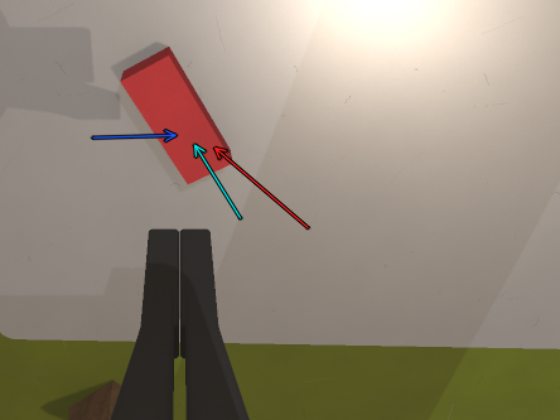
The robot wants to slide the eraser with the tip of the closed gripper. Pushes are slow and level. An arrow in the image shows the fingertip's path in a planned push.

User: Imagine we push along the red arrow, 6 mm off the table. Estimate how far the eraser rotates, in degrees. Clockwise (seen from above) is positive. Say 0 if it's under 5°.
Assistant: 0
